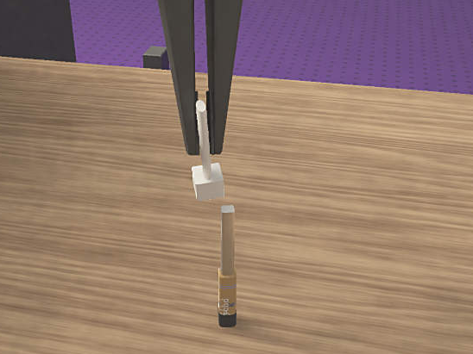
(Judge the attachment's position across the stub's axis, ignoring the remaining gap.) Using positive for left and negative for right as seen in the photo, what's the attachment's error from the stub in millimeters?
+11.2 mm

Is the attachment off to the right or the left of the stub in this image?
The left

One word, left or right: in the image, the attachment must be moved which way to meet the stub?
right

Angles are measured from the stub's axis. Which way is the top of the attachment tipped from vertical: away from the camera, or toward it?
toward

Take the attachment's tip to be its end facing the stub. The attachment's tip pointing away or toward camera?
away

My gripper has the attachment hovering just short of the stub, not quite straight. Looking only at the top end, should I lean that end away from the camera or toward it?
Away from the camera.

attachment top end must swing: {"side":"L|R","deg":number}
{"side":"R","deg":3}

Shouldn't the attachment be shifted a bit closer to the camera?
Yes

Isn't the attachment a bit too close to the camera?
No
